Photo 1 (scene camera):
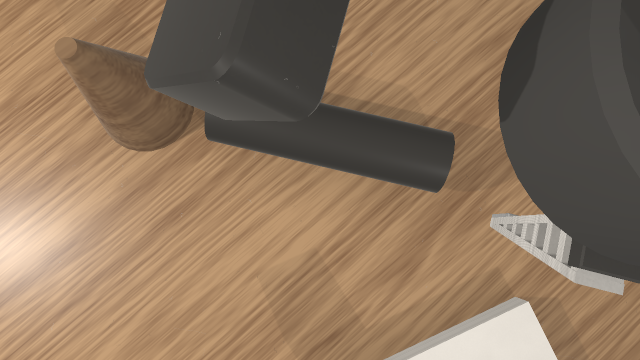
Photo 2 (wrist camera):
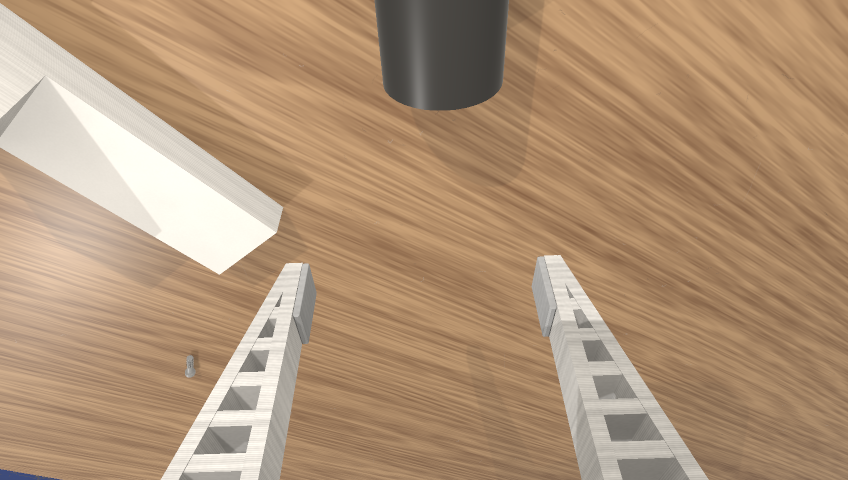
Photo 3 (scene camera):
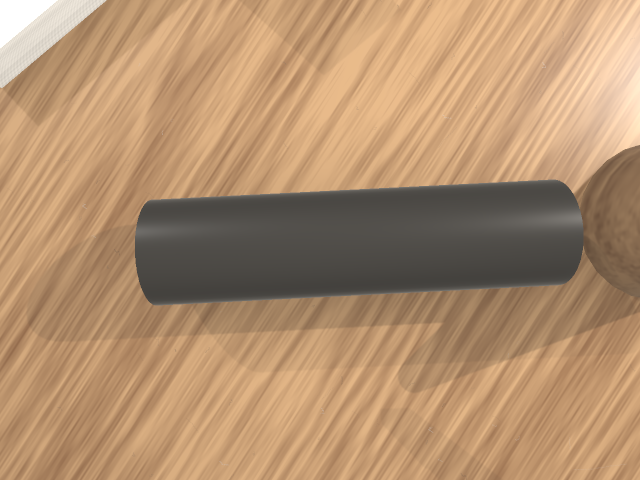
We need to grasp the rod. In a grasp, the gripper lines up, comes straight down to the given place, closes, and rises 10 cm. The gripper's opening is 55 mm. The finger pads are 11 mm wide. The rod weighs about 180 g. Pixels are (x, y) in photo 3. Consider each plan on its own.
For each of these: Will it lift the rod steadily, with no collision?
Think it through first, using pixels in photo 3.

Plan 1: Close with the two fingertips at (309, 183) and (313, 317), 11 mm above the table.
Way in: clear.
The fingers overlap it by 30 mm from their tips.
Width at the pads: 41 mm
Once gripped, the pads press on it head-on.
Weight: about 180 g
Center of mass: (354, 242), 17 mm horizontally from the middle of where it's gripped
The pads can hold that.
Answer: Yes.

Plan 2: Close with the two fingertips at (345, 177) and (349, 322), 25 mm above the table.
Way in: clear.
The fingers overlap it by 16 mm from their tips.
Width at the pads: 39 mm
Once gripped, the pads press on it about 15° from head-on.
Weight: about 180 g
Center of mass: (354, 242), 3 mm horizontally from the middle of where it's gripped
The pads can hold that.
Answer: Yes.

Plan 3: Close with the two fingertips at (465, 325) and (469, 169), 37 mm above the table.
Way in: clear.
The fingers overlap it by 4 mm from their tips.
They meet a corner or a slope.
That's too steep for friction to hold.
Answer: No.

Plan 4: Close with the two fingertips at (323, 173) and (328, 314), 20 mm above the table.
Way in: clear.
The fingers overlap it by 21 mm from their tips.
Width at the pads: 40 mm
Once gripped, the pads press on it head-on.
Weight: about 180 g
Center of mass: (354, 242), 11 mm horizontally from the middle of where it's gripped
The pads can hold that.
Answer: Yes.

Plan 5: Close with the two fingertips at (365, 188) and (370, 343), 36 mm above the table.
Way in: clear.
The fingers overlap it by 5 mm from their tips.
They meet a corner or a slope.
That's too steep for friction to hold.
Answer: No.
